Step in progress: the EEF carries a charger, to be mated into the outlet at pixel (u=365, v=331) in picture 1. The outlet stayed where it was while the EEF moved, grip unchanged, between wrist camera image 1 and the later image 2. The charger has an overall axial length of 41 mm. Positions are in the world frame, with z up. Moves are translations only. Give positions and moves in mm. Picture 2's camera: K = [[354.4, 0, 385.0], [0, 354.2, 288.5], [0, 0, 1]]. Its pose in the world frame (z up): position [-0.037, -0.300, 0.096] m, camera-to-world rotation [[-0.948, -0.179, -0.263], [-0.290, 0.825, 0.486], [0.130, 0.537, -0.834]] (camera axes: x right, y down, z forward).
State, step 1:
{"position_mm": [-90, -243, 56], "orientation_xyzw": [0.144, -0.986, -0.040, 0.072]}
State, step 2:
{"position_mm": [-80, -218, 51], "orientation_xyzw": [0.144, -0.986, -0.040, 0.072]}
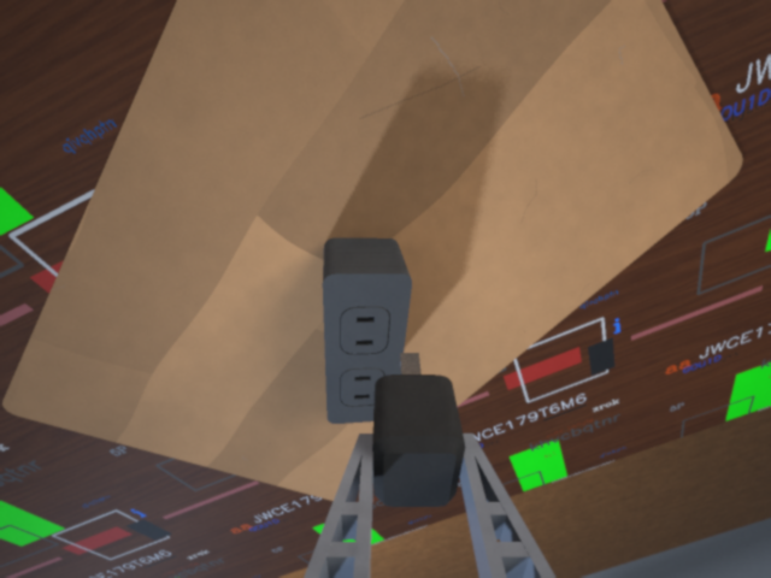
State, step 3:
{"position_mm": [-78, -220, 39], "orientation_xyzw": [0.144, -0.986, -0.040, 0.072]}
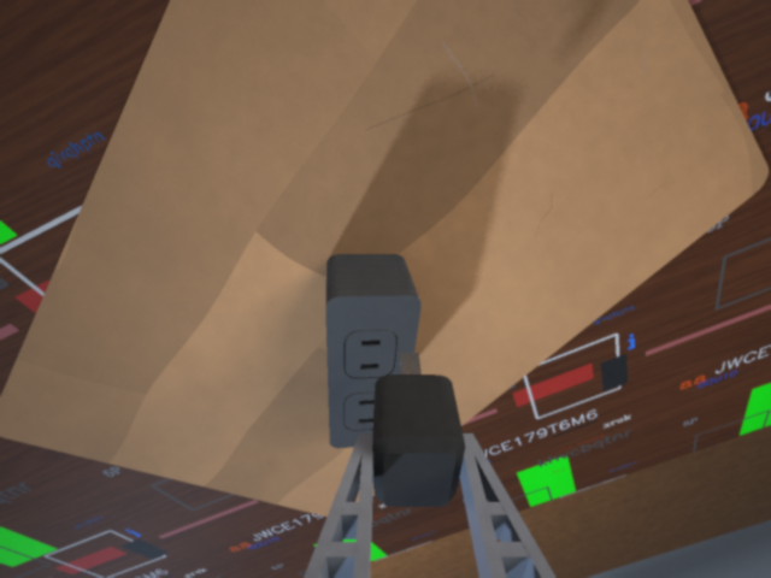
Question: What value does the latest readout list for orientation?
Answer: [0.144, -0.986, -0.040, 0.072]

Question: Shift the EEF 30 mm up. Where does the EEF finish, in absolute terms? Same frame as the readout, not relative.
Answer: [-78, -220, 69]
